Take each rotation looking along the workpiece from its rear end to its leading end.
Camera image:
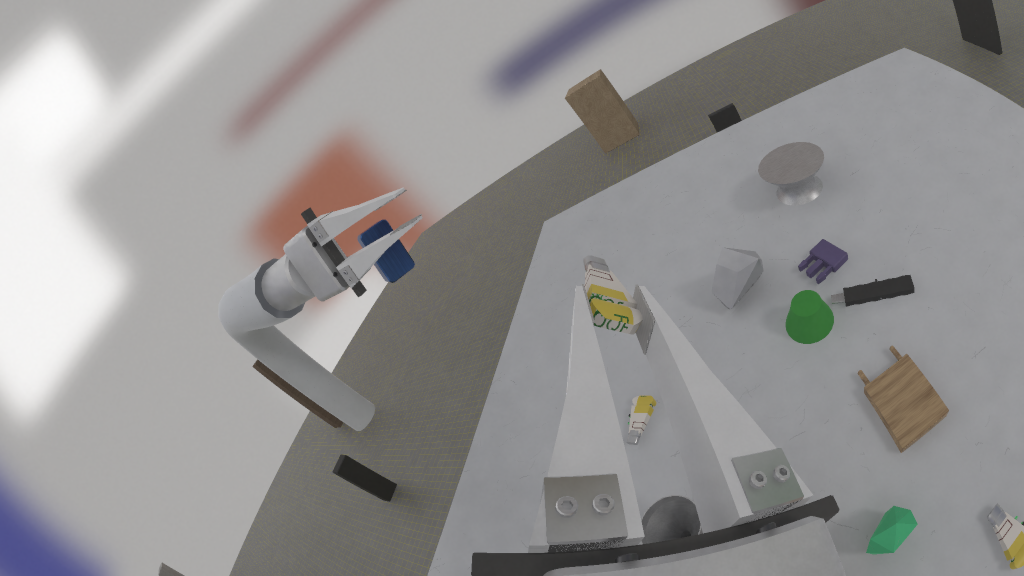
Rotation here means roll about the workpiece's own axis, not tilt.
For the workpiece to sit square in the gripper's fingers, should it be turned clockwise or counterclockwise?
counterclockwise
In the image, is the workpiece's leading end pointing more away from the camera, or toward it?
away
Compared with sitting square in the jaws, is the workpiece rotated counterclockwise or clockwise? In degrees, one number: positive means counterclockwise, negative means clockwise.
-16
